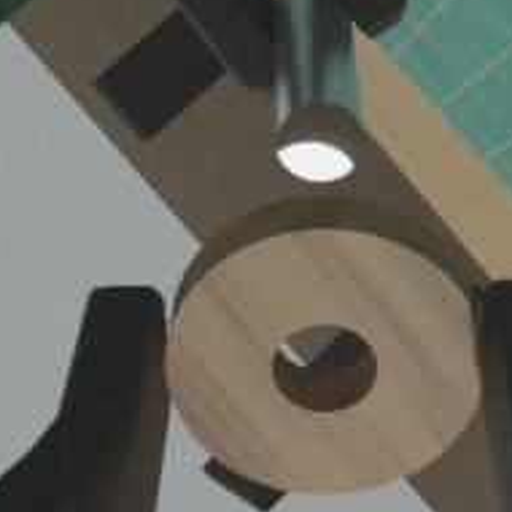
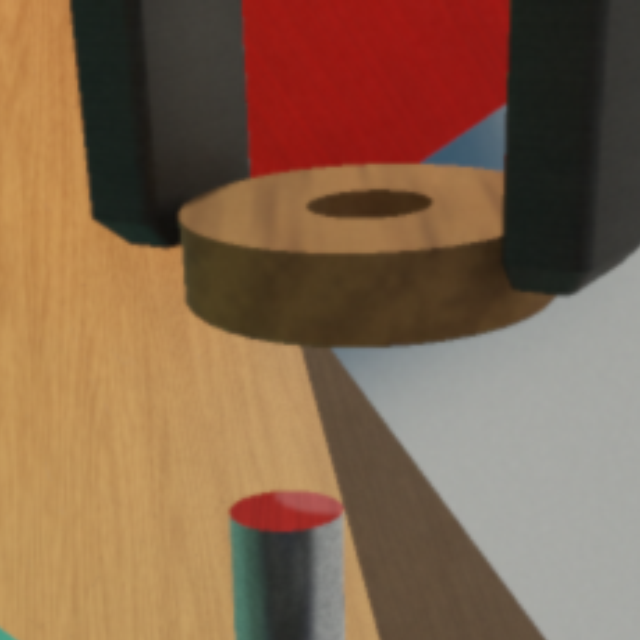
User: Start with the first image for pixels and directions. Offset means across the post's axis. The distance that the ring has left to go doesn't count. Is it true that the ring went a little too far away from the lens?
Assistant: Yes
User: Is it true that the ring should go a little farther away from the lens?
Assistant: No
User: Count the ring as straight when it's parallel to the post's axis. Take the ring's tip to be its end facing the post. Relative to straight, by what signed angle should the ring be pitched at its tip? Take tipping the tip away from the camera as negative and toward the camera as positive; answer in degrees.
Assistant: +3°
